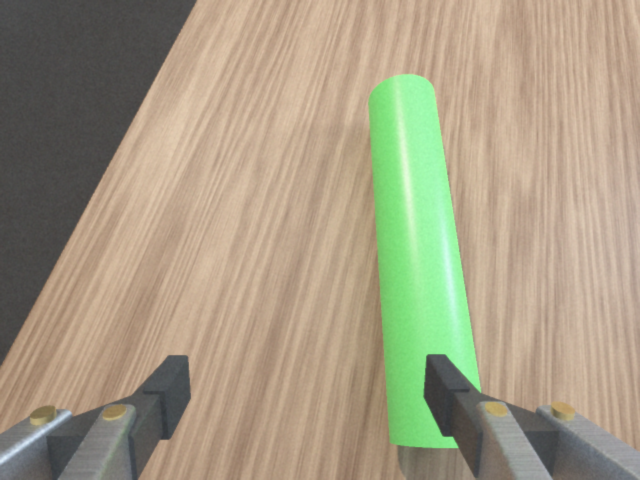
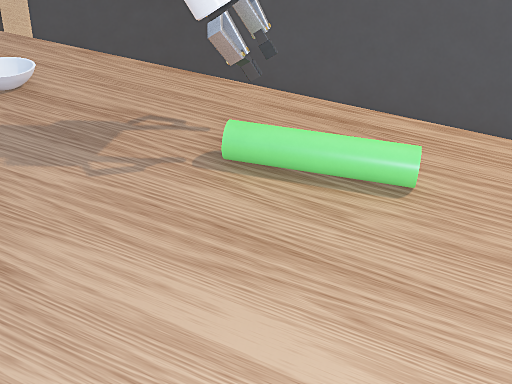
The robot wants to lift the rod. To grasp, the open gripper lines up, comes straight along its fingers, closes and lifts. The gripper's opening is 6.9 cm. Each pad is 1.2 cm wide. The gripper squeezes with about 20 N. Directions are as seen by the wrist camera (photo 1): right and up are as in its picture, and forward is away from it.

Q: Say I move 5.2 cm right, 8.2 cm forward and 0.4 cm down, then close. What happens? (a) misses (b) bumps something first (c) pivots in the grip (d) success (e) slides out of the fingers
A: d

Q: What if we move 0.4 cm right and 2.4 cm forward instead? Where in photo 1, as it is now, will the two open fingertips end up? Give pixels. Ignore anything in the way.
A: (223, 352) and (415, 351)

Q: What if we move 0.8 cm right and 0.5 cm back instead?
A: (213, 383) and (458, 382)
